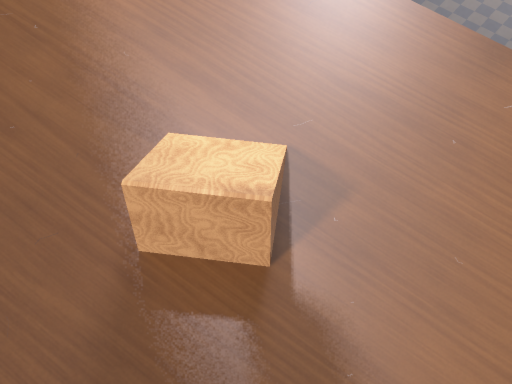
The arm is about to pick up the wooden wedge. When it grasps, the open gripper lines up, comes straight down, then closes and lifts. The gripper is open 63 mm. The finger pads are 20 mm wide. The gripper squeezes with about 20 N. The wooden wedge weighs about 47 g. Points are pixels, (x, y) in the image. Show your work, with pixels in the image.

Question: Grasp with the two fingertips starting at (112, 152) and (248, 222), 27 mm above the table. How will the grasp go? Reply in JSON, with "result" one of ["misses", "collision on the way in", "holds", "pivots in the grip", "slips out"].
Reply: Way in: a finger hits the wooden wedge at (244, 199).
Answer: {"result": "collision on the way in"}
